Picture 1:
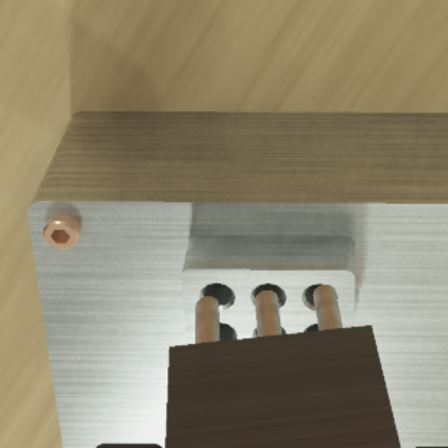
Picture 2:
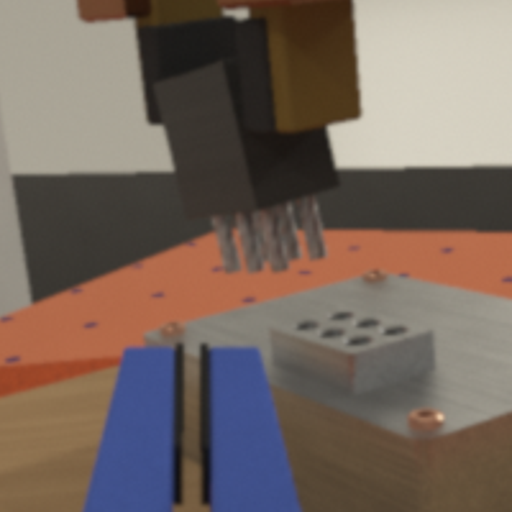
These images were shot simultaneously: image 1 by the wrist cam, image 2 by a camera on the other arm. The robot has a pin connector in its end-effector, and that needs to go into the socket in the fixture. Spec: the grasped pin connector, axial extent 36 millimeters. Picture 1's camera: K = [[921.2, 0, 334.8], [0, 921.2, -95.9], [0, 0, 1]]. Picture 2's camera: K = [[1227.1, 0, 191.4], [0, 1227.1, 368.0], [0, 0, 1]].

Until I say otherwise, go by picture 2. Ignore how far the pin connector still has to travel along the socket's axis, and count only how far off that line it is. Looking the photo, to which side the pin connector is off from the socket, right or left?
Left

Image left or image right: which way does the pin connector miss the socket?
Image left

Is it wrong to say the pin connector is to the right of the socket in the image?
Yes

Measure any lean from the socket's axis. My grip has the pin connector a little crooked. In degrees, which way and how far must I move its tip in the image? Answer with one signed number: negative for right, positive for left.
8°

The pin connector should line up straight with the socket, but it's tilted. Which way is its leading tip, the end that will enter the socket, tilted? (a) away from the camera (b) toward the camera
b

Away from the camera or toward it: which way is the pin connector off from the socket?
toward
